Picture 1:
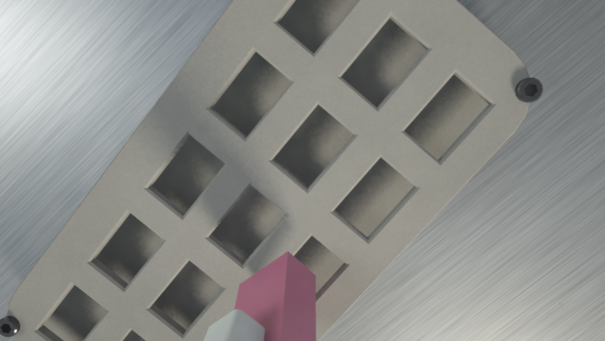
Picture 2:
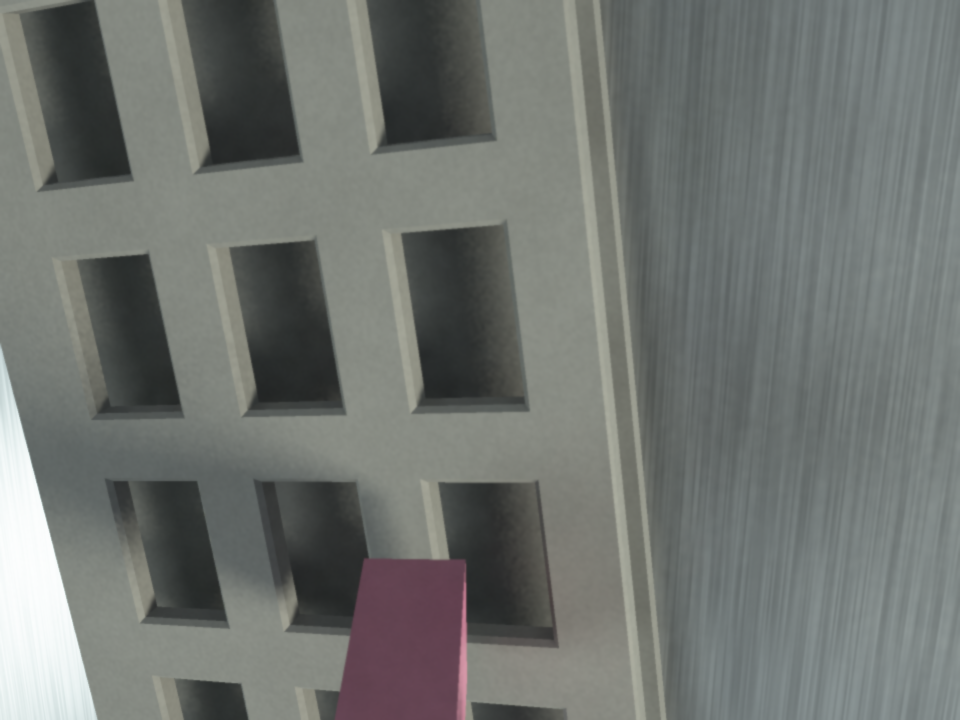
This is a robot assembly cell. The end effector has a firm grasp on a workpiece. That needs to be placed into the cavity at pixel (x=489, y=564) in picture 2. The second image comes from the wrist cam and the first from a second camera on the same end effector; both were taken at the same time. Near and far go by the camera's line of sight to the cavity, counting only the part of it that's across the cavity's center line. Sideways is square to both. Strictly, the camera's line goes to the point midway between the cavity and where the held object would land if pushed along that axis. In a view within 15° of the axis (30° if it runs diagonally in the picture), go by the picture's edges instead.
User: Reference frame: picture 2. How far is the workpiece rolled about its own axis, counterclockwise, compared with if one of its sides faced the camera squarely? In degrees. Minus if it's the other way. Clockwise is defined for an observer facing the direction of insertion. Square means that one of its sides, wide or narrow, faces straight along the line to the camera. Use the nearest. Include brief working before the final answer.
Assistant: Across its tip, its midline runs from (377, 614) to (458, 615)
Square to the camera, that would run from (377, 611) to (458, 619)
So it's rolled about 6° counterclockwise
Answer: 6

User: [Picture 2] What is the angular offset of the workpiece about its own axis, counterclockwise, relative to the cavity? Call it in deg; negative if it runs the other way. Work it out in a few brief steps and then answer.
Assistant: Across its tip, its midline runs from (377, 614) to (458, 615)
Matched to the cavity, that would run from (378, 619) to (458, 610)
So it's rolled about 10° clockwise
Answer: -10

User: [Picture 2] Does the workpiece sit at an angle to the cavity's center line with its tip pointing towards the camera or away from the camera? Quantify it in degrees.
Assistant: Towards, 2 deg

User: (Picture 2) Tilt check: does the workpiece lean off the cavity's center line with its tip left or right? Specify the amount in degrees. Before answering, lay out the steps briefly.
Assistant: Tip at (418, 615)
10 mm back along its center line: (411, 678)
If it were straight, that would be at (385, 660)
The difference has a component of 30.8 px right
At about 8.92 px/mm, that's 30.8 / 8.92 = 3.5 mm
Its back end leans asin(3.5 / 10) = 20° that way, so its tip points left
Answer: Left, 20 deg

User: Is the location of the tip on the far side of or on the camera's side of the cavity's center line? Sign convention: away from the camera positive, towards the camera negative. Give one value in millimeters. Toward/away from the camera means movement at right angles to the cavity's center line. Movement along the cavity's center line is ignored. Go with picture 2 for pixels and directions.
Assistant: 7.5

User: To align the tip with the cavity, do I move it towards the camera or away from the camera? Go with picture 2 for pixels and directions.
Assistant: Towards

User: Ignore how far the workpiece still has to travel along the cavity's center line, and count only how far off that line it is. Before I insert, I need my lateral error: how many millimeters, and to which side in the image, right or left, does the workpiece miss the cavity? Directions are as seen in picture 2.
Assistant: 3.7 mm, left

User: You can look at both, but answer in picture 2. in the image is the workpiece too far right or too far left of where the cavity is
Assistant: too far left
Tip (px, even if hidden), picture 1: (277, 277)
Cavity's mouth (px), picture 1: (306, 275)
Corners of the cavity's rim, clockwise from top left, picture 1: (311, 236), (346, 264), (301, 313), (267, 286)
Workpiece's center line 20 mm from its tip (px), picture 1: (271, 334)
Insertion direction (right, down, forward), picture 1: [0.06, -0.16, 0.98]
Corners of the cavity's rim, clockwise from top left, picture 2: (426, 484), (533, 485), (552, 642), (449, 637)
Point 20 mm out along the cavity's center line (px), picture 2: (433, 651)
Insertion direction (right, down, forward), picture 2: [0.31, -0.29, 0.91]
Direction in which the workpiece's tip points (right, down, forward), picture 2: [0.02, -0.49, 0.87]
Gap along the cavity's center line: 6.7 mm
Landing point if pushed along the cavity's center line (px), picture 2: (437, 588)
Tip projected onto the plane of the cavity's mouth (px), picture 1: (280, 268)
